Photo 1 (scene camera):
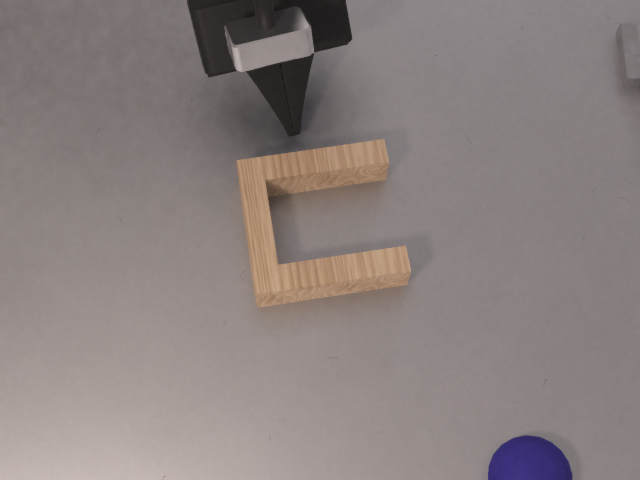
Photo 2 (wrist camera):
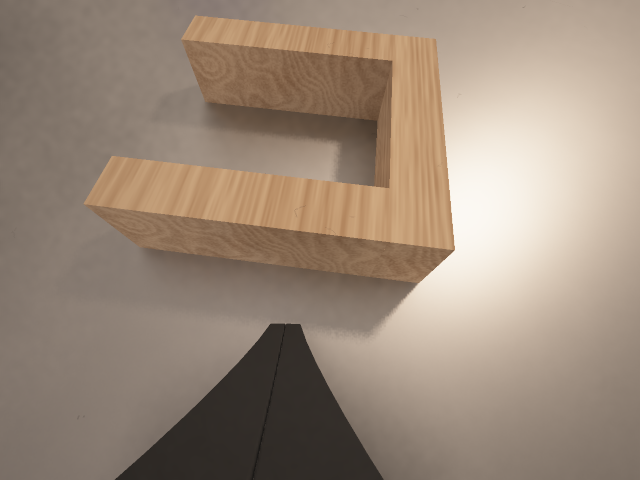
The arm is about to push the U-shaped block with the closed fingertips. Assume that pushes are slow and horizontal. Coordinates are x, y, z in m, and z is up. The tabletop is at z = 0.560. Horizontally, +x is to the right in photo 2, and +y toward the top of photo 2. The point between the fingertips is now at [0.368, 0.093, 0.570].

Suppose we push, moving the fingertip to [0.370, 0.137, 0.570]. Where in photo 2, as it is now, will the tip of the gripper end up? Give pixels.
[295, 220]

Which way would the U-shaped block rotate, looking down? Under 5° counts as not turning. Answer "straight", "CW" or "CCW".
straight

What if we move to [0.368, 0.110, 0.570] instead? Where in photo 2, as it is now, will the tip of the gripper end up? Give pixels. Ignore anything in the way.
[286, 283]

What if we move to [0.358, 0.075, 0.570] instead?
[251, 386]

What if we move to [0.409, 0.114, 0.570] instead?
[393, 275]

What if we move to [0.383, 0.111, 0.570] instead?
[327, 281]
